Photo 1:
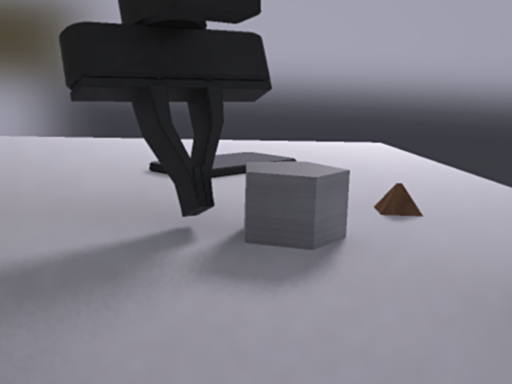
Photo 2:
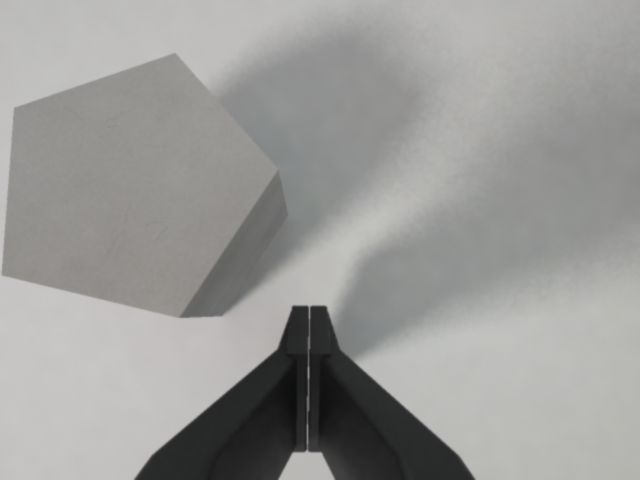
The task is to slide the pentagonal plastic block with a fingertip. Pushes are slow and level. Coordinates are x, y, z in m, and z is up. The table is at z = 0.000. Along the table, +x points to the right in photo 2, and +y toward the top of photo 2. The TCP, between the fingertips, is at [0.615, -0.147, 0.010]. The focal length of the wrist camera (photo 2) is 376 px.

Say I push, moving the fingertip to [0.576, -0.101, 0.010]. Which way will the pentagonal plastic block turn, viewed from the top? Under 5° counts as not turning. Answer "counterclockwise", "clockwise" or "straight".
counterclockwise

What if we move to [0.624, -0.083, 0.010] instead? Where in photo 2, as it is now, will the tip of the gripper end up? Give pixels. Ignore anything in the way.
[338, 136]
